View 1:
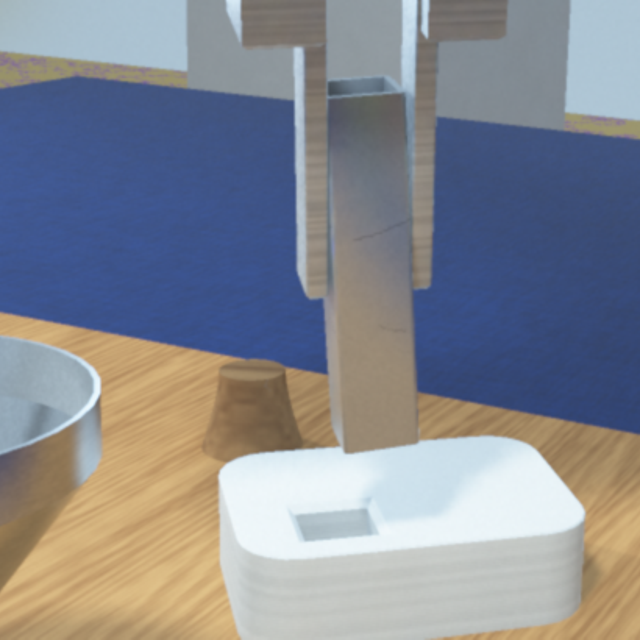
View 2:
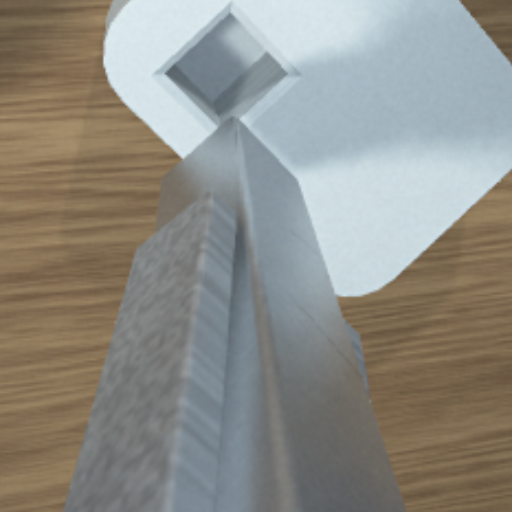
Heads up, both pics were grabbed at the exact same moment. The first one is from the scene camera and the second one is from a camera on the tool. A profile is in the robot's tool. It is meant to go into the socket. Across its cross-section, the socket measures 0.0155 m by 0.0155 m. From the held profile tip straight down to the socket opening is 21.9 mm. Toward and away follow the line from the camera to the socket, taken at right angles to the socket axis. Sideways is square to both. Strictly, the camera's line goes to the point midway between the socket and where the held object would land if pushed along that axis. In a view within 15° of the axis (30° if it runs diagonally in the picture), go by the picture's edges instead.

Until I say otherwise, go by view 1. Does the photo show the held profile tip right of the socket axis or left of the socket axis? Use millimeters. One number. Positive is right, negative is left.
7.2
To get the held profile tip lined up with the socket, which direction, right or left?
left
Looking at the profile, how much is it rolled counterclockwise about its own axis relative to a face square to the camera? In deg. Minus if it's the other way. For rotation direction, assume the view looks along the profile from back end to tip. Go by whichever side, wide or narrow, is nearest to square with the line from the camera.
11
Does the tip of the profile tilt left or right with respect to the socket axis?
right
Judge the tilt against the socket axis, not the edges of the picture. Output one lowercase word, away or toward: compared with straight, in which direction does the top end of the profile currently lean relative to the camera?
toward
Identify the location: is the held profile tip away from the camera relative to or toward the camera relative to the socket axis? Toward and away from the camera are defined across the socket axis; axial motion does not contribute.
toward
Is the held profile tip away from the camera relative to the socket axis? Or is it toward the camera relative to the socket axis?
toward
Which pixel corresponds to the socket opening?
(337, 519)
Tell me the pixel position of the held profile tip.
(374, 433)
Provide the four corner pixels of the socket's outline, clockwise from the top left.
(294, 507), (367, 500), (382, 531), (306, 538)
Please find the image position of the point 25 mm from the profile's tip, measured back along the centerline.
(368, 316)
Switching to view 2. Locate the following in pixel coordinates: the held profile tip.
(230, 182)
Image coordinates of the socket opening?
(228, 76)
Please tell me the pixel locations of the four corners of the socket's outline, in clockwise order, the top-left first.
(164, 75), (231, 13), (290, 76), (225, 136)
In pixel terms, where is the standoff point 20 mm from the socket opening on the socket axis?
(247, 112)
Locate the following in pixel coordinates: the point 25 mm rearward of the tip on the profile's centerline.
(239, 268)
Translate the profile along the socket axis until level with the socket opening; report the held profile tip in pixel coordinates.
(212, 132)
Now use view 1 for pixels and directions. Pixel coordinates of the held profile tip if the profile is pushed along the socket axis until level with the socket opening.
(372, 534)
